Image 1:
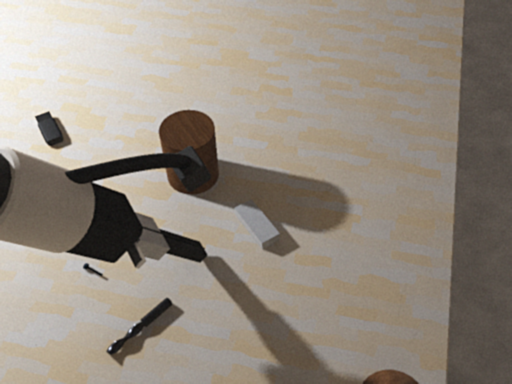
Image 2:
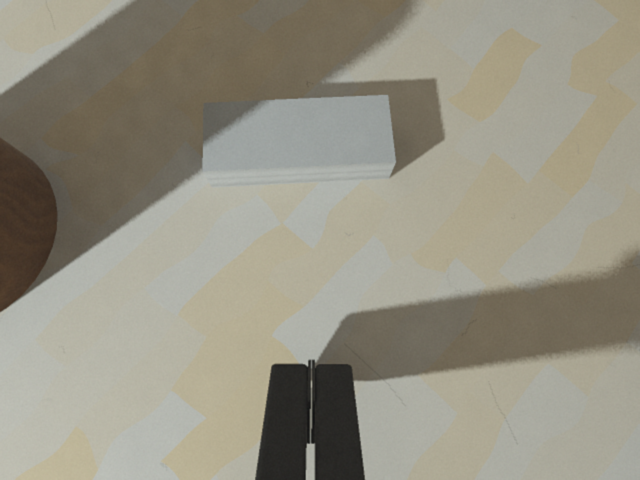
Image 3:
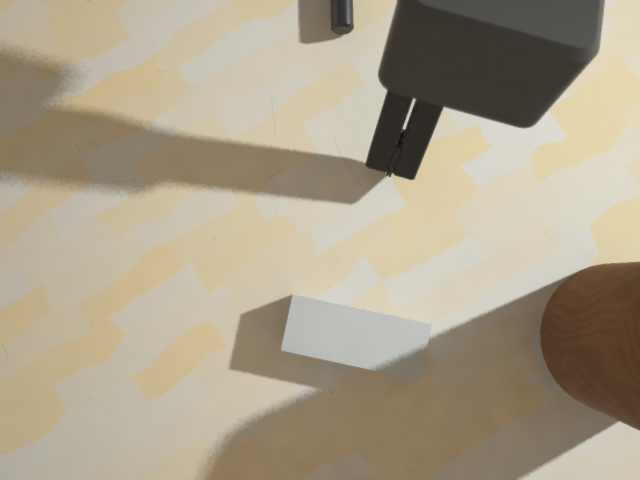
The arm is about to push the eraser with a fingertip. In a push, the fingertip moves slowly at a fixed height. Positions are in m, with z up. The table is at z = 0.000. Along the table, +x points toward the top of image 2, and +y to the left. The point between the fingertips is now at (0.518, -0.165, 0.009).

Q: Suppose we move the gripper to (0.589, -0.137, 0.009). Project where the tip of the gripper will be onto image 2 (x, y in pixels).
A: (225, 145)

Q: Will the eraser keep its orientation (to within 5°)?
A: No

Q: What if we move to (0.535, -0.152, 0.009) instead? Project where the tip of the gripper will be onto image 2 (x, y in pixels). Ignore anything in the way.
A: (267, 315)

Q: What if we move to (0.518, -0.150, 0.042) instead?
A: (240, 387)

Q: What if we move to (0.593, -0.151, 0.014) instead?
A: (267, 125)

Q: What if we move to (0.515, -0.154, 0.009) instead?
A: (271, 391)

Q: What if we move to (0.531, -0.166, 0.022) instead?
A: (315, 326)
